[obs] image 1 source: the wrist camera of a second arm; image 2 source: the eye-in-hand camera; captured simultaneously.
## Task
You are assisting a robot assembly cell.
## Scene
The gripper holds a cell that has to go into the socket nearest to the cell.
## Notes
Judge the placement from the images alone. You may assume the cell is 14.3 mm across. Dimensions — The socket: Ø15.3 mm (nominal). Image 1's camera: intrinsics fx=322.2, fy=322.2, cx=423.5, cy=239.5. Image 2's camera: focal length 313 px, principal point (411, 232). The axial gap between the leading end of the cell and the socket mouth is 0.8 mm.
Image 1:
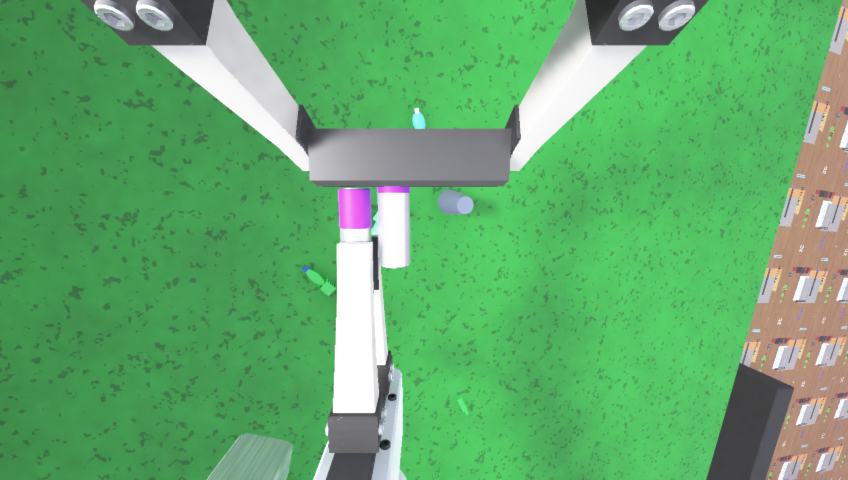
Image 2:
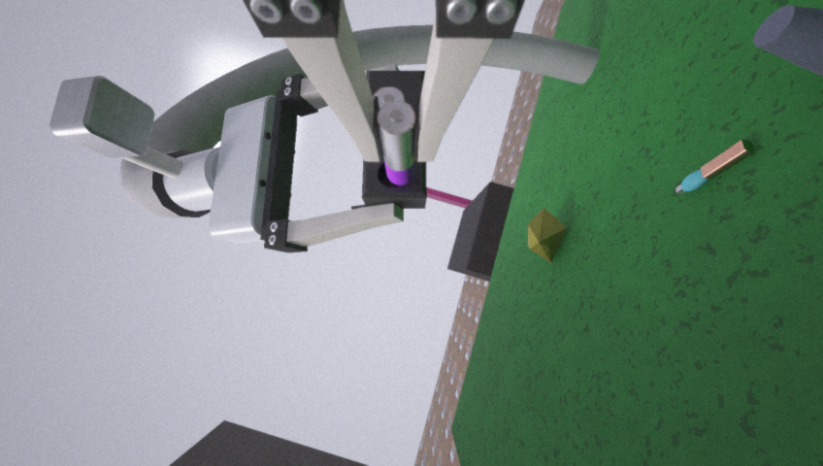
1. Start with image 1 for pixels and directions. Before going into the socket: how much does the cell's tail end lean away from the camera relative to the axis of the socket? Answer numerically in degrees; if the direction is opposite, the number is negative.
0
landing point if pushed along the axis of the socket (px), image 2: (400, 172)
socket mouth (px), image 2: (392, 173)
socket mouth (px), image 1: (351, 186)
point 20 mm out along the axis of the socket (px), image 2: (389, 155)
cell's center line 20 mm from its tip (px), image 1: (355, 232)
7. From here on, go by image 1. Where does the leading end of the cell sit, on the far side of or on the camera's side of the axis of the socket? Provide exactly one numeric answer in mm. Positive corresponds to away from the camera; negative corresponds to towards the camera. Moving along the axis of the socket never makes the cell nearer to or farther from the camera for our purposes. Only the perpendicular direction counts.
4
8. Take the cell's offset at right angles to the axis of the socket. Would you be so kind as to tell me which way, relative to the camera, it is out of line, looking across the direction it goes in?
Away from the camera
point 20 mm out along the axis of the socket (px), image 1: (353, 232)
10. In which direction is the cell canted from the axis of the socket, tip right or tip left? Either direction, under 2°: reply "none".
none
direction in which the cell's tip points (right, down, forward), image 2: [0.00, 0.22, 0.98]
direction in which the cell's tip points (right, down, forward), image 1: [0.00, -0.99, -0.15]
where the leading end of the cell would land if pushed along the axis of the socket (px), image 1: (354, 186)
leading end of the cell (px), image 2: (400, 172)
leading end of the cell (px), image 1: (354, 188)
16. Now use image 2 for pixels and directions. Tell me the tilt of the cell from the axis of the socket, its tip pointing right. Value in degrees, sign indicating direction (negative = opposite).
0
